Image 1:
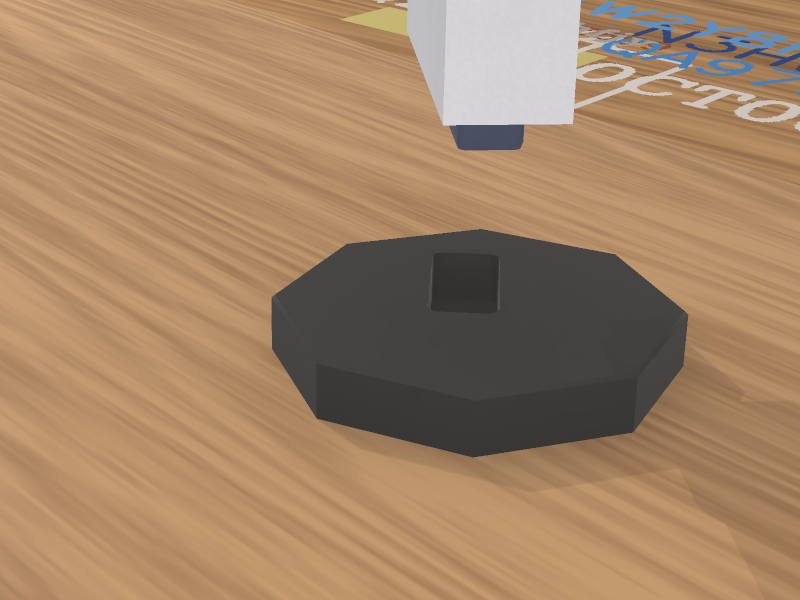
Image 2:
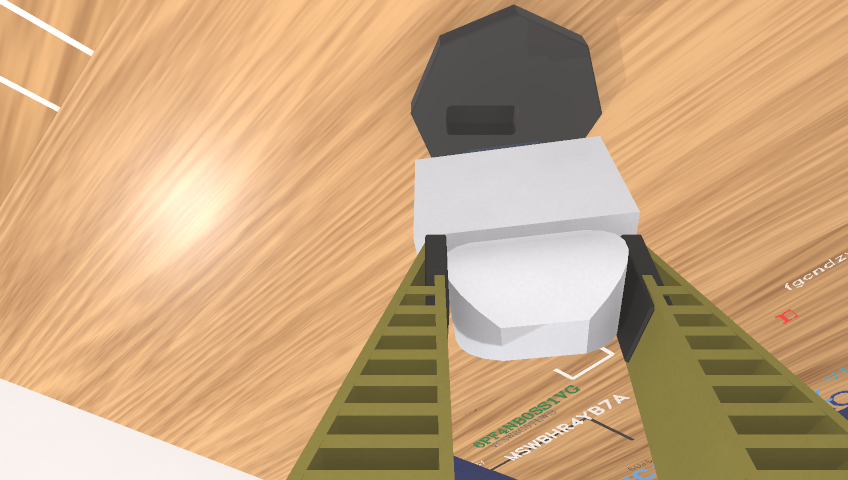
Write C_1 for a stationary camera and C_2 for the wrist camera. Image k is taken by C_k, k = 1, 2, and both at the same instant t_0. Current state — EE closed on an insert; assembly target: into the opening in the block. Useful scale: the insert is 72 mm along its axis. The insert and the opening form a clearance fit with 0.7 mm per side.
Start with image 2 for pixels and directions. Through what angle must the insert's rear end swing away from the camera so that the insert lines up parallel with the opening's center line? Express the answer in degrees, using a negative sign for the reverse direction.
0
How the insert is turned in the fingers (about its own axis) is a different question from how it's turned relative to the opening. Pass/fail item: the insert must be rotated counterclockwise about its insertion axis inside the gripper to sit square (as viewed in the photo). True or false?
False
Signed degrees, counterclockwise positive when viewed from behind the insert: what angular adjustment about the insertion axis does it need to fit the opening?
-9
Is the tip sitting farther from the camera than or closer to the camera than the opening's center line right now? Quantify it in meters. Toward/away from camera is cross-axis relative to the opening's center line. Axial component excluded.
0.000 m
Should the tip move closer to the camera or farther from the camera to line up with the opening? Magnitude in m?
0.000 m
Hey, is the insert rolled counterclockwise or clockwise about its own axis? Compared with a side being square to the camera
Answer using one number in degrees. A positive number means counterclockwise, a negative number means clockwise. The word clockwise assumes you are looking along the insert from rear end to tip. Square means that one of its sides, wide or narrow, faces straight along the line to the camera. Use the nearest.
-8
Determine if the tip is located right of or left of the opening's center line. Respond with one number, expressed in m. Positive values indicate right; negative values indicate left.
0.005
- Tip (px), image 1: (480, 127)
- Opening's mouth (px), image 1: (464, 281)
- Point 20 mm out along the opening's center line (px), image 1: (469, 170)
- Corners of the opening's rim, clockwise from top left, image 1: (433, 251), (499, 254), (499, 314), (427, 311)
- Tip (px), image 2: (504, 159)
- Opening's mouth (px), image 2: (481, 120)
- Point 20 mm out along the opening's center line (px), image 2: (486, 148)
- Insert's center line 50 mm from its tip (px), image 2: (528, 267)
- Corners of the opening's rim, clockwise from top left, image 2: (446, 105), (519, 105), (515, 135), (445, 135)
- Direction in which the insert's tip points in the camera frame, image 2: [0.00, -0.65, 0.76]
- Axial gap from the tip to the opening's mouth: 0.029 m
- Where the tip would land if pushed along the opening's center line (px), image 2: (494, 116)
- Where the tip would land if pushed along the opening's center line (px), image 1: (473, 292)
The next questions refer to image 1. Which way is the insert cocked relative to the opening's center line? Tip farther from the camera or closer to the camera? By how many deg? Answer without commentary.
0 degrees
